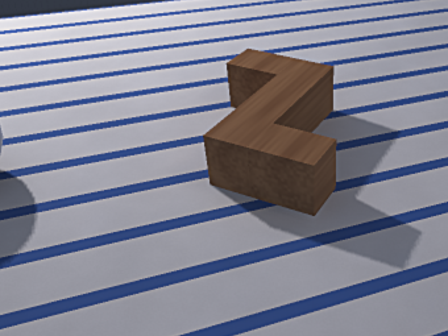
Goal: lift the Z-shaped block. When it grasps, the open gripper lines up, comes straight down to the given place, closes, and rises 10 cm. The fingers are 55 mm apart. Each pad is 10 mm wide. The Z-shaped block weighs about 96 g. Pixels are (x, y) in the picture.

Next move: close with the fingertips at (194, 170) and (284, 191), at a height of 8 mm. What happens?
A finger hits the Z-shaped block on the way in.
